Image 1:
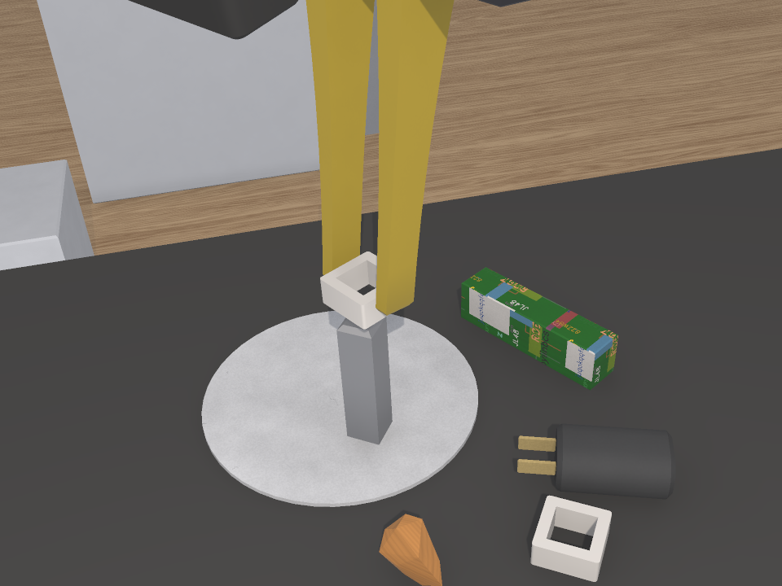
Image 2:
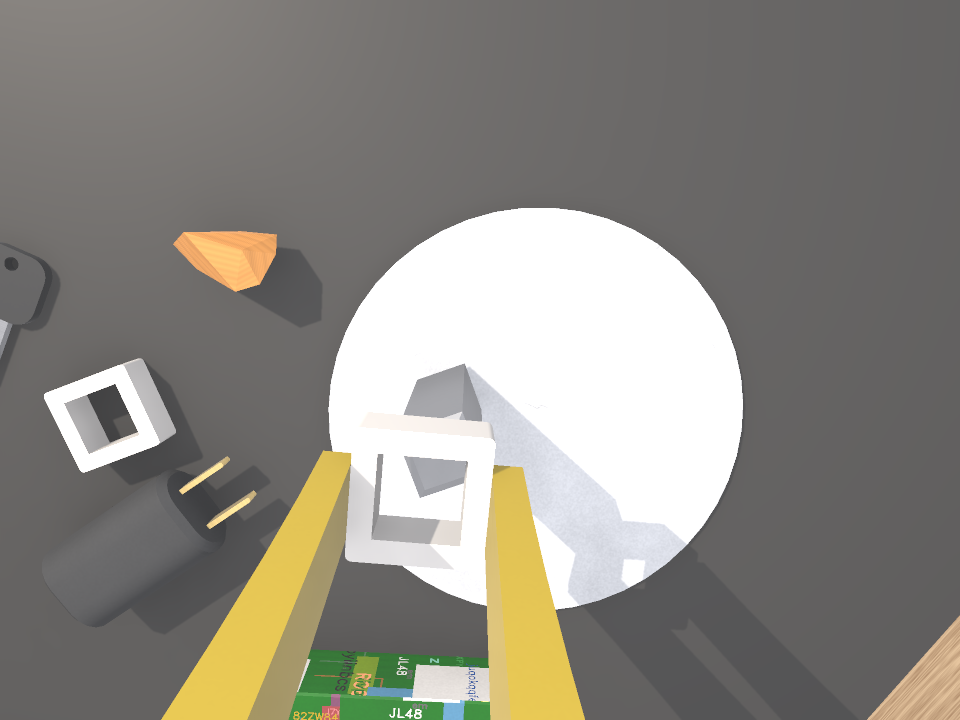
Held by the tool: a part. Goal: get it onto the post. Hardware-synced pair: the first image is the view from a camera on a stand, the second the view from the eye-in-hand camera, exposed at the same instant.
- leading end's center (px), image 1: (367, 301)
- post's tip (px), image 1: (361, 319)
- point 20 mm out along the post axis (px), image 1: (358, 278)
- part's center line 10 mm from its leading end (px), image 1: (365, 280)
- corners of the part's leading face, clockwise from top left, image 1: (321, 302), (369, 274), (413, 300), (364, 330)
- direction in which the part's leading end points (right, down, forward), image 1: [0.05, 0.80, 0.60]
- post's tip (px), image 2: (440, 458)
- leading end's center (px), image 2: (423, 478)
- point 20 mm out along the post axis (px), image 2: (435, 492)
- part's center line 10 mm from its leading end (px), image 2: (419, 497)
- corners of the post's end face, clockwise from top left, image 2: (406, 442), (456, 425), (473, 473), (424, 490)
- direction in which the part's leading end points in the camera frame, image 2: [-0.03, -0.16, 0.99]
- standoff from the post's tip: 10 mm
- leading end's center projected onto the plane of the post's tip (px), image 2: (426, 463)
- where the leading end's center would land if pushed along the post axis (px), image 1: (368, 320)

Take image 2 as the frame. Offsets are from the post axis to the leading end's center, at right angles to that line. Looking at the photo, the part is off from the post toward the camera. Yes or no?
No

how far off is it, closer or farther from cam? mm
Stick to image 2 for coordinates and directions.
farther, 2 mm

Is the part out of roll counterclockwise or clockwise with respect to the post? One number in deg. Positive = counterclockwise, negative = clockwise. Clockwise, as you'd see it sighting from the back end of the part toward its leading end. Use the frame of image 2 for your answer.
-25

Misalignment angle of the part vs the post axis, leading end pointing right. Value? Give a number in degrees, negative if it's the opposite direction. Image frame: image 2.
-1

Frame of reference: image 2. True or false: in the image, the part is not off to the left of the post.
False

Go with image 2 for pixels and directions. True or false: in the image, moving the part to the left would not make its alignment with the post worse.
False
